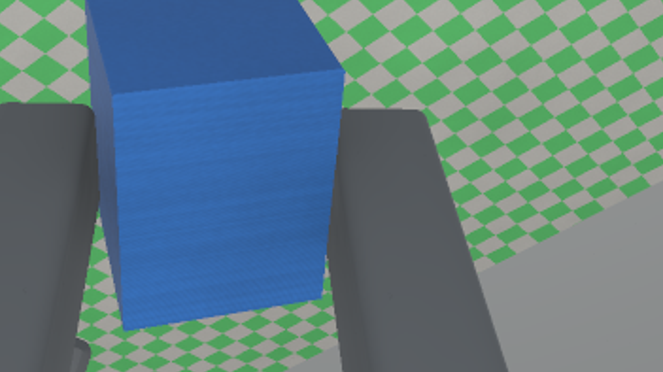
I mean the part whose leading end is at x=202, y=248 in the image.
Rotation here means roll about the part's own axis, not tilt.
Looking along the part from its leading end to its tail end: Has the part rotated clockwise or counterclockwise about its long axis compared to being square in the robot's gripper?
Clockwise
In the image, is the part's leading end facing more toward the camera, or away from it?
Away
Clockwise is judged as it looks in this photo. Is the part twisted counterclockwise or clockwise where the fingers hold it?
Counterclockwise
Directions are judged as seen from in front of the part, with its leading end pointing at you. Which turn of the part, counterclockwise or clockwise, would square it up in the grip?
Counterclockwise
